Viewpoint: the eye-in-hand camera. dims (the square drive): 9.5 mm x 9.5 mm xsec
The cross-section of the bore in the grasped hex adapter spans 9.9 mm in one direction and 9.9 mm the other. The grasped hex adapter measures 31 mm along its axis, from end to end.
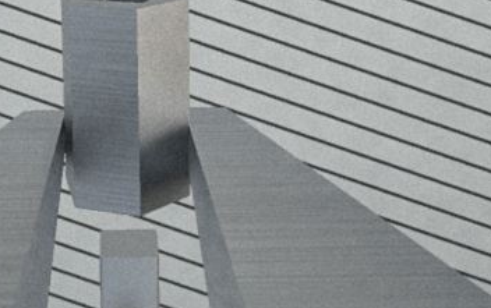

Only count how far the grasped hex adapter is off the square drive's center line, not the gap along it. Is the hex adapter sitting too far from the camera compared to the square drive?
No
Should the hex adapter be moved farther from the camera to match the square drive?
Yes
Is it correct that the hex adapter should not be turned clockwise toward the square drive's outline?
Yes
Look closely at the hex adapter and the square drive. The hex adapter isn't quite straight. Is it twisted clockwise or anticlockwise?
clockwise
